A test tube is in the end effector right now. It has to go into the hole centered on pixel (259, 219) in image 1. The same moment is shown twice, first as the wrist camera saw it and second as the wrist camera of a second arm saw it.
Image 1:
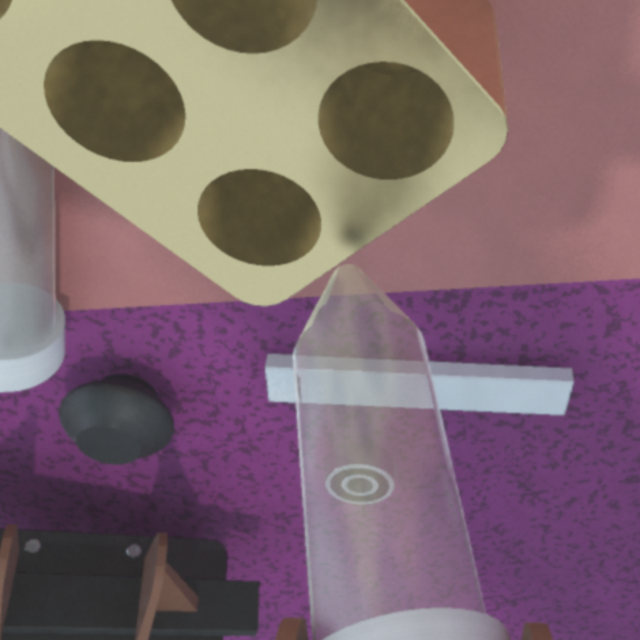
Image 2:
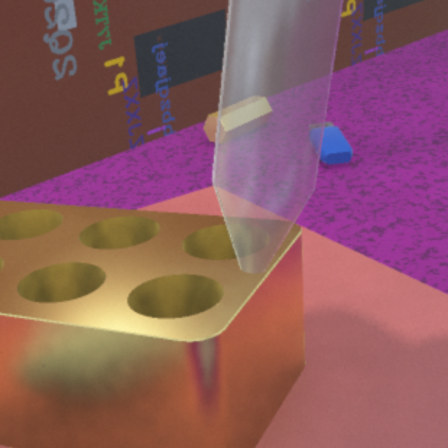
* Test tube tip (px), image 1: x=347, y=275
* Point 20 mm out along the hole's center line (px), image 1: x=243, y=285
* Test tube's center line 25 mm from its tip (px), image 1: x=361, y=365
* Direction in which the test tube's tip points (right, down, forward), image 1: [-0.16, -0.68, 0.72]
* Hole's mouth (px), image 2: x=175, y=295
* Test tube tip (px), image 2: x=252, y=268
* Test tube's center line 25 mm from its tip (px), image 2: x=264, y=173
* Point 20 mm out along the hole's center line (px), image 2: x=167, y=224
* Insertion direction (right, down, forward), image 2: [0.14, 0.86, 0.49]
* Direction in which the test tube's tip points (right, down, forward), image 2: [-0.03, 0.89, 0.45]
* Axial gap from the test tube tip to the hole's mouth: 0.6 cm
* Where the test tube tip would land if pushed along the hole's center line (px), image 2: x=253, y=290
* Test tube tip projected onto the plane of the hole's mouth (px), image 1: x=350, y=255
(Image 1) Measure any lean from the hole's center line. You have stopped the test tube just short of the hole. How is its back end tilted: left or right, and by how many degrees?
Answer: Right, 10°
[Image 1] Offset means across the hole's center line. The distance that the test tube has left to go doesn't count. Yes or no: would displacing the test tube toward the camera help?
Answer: Yes
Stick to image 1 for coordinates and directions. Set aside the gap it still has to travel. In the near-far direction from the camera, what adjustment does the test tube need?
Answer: Move it nearer the camera.
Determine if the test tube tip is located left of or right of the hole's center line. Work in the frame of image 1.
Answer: Right
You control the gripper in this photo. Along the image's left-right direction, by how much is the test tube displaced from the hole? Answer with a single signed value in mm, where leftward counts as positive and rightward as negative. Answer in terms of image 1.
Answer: -20 mm
